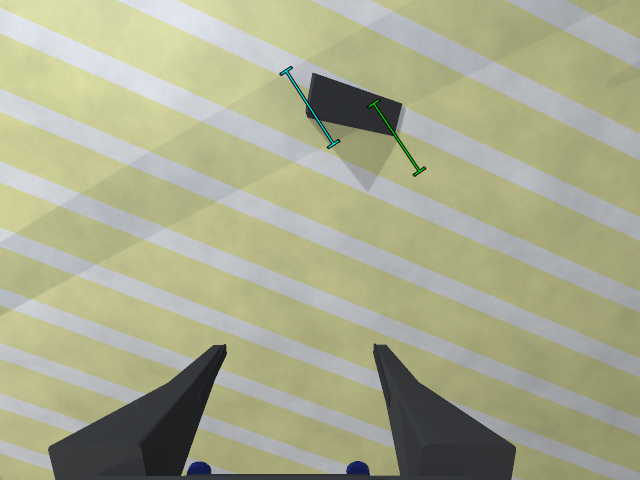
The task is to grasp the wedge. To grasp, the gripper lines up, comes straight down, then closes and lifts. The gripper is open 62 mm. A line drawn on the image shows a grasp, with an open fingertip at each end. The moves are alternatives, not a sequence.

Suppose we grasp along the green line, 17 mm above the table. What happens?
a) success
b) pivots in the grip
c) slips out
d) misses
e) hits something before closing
e

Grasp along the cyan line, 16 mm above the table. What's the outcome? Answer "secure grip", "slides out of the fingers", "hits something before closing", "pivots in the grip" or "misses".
slides out of the fingers
